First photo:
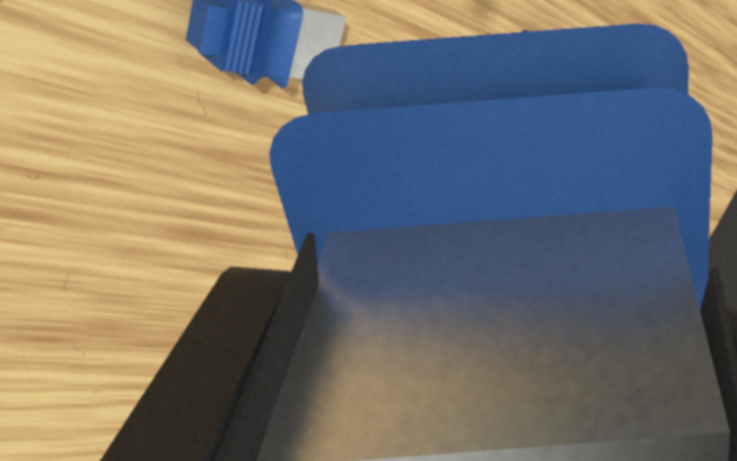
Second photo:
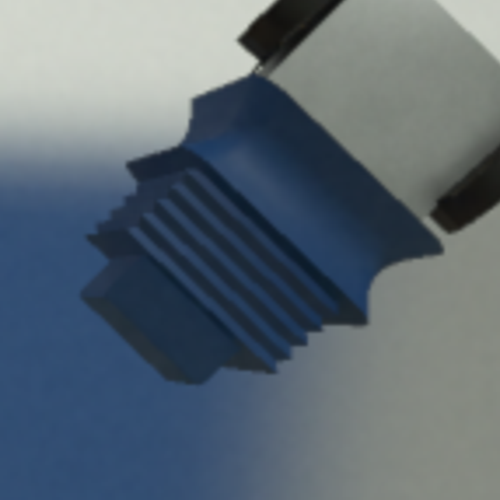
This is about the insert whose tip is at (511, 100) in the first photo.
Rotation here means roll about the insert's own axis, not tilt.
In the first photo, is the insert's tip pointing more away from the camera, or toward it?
Away
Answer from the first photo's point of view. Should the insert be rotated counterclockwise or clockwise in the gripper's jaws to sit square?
Clockwise
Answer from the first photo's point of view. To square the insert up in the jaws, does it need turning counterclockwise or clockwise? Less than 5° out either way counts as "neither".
Clockwise
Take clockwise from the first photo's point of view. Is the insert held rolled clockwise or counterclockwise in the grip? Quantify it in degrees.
Counterclockwise, 10°
